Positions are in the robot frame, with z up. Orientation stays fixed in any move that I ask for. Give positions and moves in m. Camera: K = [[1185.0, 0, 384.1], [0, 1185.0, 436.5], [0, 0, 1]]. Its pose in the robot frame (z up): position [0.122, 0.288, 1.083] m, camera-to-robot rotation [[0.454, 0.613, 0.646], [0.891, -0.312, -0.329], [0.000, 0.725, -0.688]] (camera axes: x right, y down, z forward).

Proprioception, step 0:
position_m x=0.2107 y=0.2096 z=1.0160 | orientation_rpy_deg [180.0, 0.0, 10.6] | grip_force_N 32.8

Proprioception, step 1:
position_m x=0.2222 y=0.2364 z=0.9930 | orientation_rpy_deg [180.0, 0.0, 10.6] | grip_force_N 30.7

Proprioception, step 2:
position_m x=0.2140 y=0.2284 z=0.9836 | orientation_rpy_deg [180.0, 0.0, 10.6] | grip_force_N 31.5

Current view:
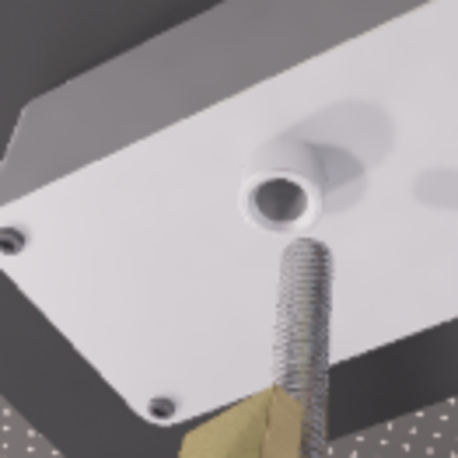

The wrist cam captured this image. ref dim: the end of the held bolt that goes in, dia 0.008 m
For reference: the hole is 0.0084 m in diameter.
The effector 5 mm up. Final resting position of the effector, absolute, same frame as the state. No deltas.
x=0.2140 y=0.2284 z=0.9886
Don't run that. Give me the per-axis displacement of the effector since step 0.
x=0.0033 y=0.0188 z=-0.0324
